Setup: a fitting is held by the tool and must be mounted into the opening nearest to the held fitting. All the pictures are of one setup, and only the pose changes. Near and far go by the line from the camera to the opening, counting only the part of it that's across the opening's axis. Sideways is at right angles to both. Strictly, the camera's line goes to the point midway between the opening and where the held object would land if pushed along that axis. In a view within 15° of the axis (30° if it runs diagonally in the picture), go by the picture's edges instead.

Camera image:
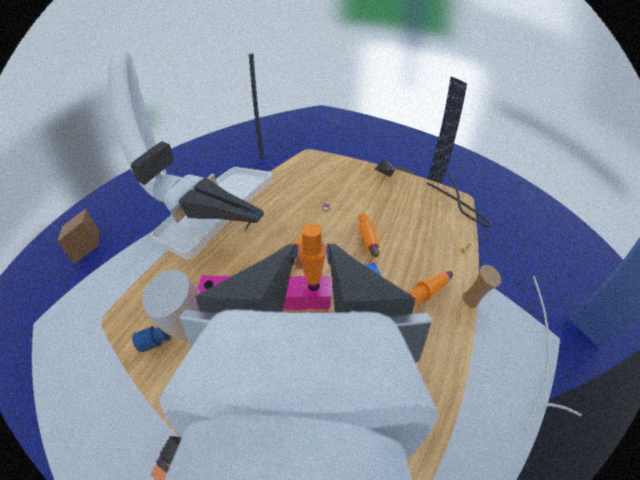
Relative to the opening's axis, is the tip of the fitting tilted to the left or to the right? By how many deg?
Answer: 0°
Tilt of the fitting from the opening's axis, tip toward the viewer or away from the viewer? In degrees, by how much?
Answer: 0°
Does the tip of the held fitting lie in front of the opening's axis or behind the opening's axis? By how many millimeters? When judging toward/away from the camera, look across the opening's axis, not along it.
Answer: in front, 0.2 mm
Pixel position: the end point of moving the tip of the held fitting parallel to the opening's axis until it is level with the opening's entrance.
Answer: (313, 286)
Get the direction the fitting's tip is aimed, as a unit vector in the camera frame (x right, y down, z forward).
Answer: [0.00, 0.71, 0.71]

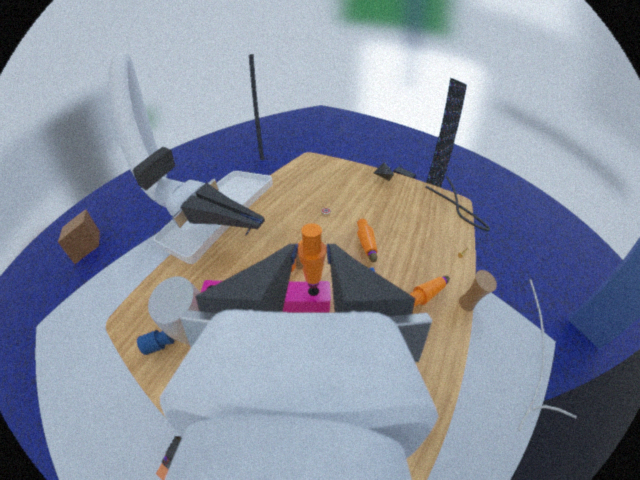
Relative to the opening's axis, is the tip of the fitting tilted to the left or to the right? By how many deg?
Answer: 0°
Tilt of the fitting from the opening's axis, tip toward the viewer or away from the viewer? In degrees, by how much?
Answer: 0°
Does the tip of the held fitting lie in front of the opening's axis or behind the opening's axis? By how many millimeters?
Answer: 0.0 mm
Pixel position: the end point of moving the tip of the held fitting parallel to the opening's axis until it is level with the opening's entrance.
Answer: (313, 291)
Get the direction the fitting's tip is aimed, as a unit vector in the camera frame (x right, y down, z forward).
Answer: [0.00, 0.71, 0.71]

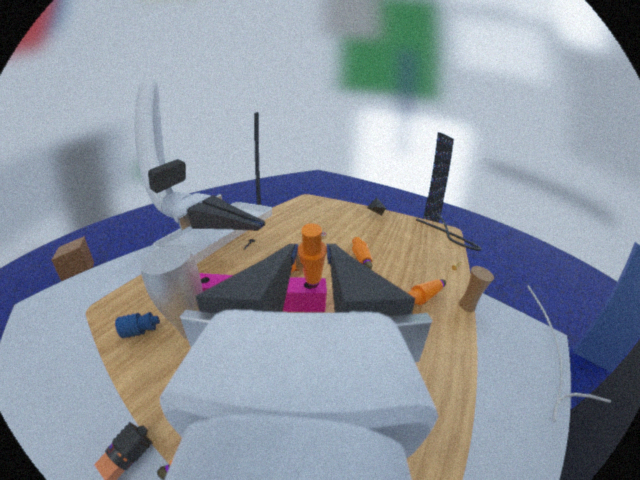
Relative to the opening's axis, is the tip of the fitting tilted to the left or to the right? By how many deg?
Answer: right, 2°
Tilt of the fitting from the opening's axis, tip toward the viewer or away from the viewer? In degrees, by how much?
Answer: away, 17°
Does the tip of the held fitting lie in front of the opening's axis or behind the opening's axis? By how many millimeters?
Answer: in front, 3.5 mm
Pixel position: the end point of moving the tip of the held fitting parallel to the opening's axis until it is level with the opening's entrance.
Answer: (313, 287)
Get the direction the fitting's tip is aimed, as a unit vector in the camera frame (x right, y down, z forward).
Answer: [0.00, 0.71, 0.71]

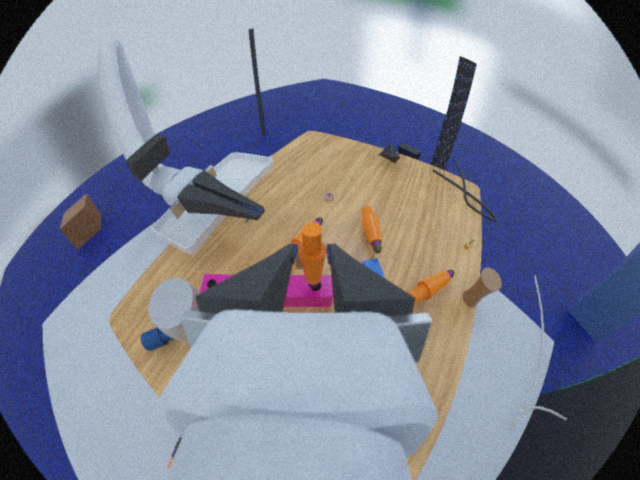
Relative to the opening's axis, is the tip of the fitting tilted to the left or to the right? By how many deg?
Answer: left, 1°
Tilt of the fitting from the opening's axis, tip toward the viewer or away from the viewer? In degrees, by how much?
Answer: toward, 7°
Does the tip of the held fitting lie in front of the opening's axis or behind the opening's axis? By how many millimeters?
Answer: in front, 1.4 mm
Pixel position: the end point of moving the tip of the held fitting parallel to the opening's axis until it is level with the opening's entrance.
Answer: (313, 287)
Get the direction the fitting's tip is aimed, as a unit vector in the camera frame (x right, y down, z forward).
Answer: [0.00, 0.71, 0.71]

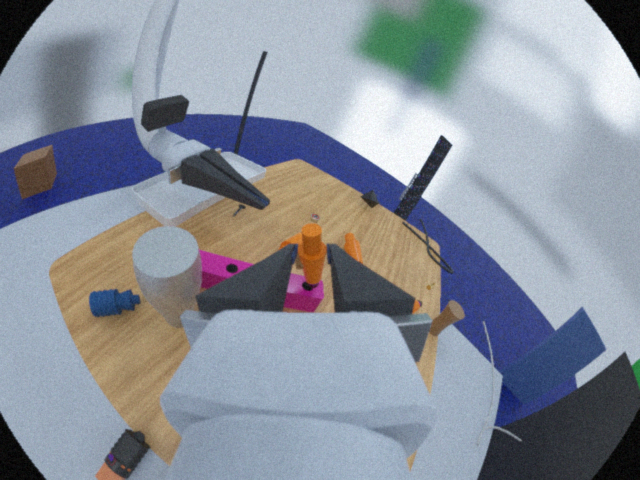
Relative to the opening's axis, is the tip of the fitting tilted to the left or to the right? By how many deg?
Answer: right, 17°
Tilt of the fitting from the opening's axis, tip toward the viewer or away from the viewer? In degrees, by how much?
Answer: away, 13°
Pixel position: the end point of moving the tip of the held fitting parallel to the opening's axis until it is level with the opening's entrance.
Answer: (312, 287)
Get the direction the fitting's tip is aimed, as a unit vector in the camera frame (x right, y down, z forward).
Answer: [0.00, 0.71, 0.71]

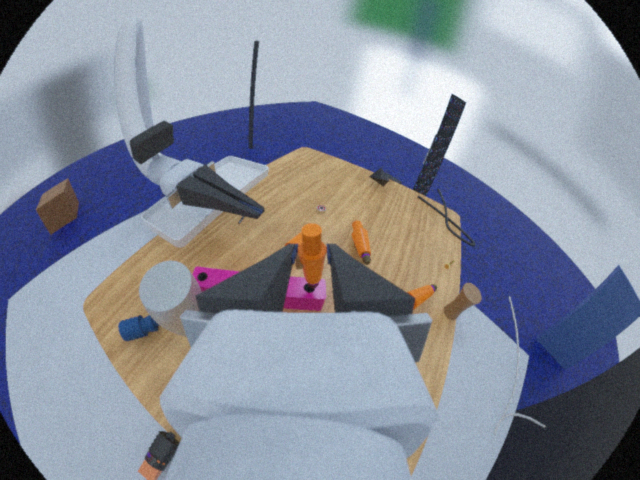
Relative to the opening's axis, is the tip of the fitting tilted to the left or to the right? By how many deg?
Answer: right, 9°
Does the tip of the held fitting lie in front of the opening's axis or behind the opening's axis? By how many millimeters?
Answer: in front, 1.6 mm
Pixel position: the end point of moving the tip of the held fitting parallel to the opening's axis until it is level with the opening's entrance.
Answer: (312, 289)
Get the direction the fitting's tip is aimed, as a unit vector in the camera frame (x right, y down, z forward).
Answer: [0.00, 0.71, 0.71]

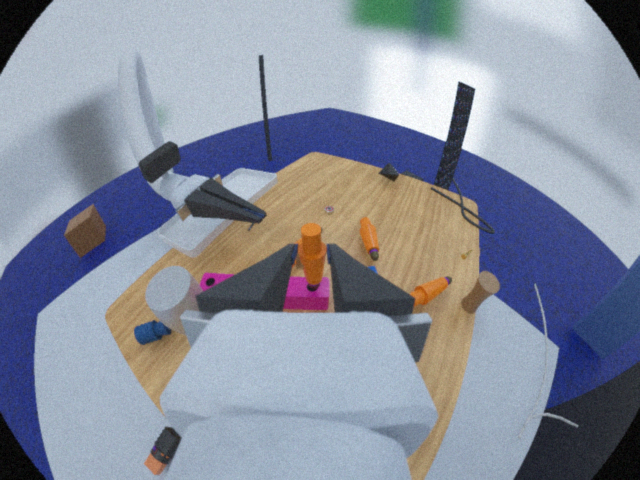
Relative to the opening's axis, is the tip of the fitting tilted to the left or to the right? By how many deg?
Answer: right, 1°
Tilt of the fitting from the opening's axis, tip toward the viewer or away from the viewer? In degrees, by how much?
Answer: 0°
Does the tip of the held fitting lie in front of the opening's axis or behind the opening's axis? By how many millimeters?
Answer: in front, 3.5 mm
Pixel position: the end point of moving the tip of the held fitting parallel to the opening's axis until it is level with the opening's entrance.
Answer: (314, 289)
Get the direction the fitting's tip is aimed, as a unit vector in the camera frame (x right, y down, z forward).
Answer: [0.02, 0.72, 0.69]
